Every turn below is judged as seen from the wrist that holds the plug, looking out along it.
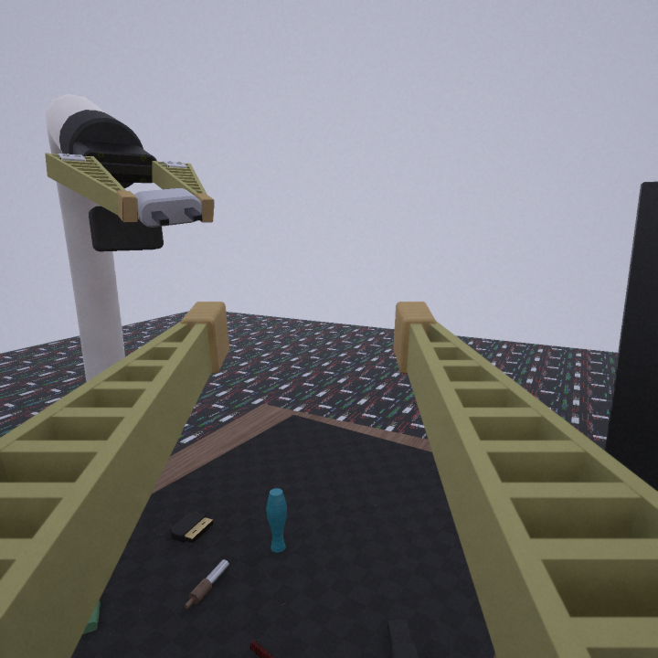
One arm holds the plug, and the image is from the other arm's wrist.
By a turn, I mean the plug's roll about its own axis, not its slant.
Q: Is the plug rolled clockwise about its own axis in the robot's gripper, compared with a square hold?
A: yes
